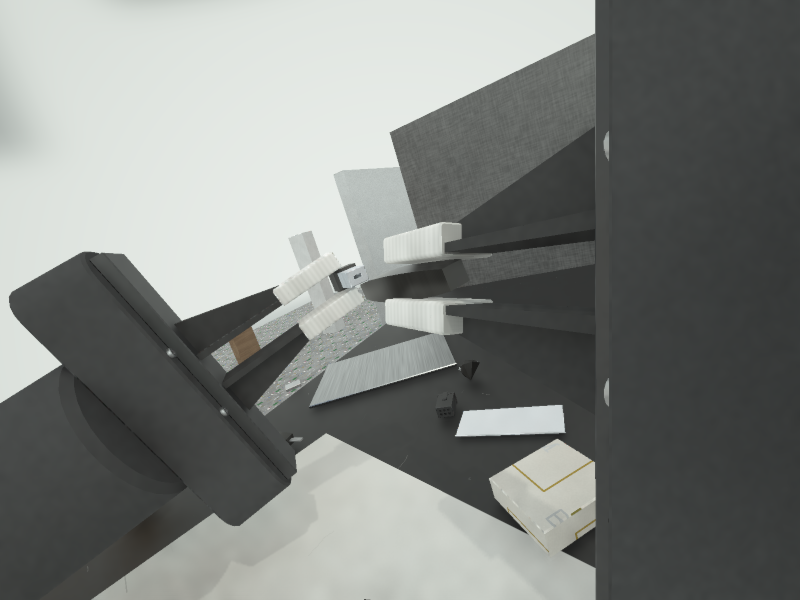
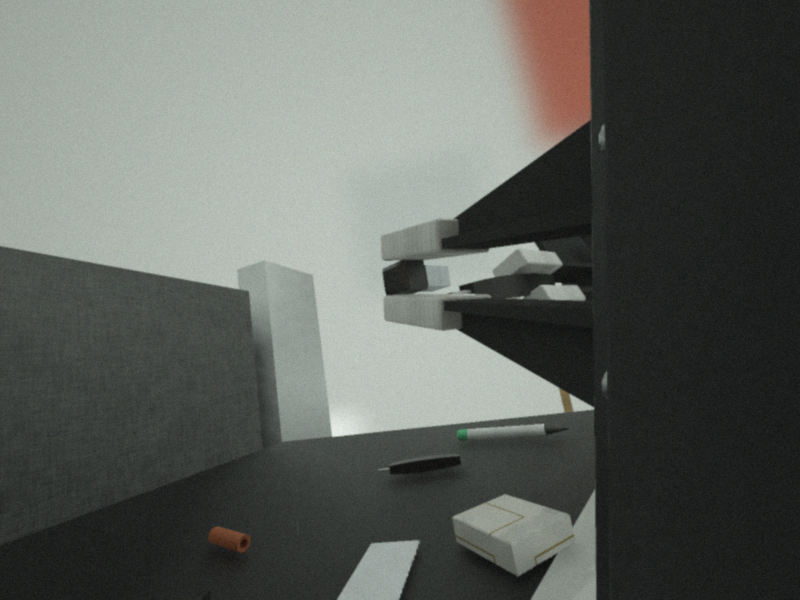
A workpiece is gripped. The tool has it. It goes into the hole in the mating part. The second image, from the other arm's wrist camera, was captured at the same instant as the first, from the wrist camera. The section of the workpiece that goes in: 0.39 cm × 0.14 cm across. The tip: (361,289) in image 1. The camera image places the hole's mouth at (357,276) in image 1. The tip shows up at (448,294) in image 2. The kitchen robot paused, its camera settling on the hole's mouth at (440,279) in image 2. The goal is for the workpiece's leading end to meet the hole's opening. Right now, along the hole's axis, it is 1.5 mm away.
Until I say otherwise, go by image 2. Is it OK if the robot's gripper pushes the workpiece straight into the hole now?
No. Tilt the workpiece's back end 4° down in the image, pivoting on its tip. Move the workpiece 5.9 mm up in the image and 2.9 mm away from the camera. Then slide it straight in.
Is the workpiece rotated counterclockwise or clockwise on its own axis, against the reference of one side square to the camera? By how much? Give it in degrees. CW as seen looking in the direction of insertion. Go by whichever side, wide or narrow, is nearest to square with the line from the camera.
Hard to tell from this view: somewhere between 20° clockwise and 12° counterclockwise. A closer look or another angle would help.
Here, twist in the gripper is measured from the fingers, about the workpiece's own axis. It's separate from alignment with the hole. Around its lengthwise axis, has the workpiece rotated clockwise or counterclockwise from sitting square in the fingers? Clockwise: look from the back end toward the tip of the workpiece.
Counterclockwise
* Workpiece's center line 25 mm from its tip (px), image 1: (383,286)
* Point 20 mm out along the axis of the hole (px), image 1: (375,274)
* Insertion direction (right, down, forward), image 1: [-0.48, -0.03, 0.88]
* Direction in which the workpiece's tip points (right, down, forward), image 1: [-0.46, 0.03, 0.89]
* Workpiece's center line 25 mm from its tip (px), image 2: (488,290)
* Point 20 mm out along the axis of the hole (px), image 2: (474,279)
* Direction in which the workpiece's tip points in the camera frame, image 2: [-0.76, 0.09, -0.64]
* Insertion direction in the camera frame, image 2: [-0.78, 0.02, -0.63]
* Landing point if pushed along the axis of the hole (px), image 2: (446,294)
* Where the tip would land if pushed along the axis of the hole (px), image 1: (360,289)
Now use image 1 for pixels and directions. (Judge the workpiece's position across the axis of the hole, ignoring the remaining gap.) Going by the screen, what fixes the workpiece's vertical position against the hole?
Bring it higher
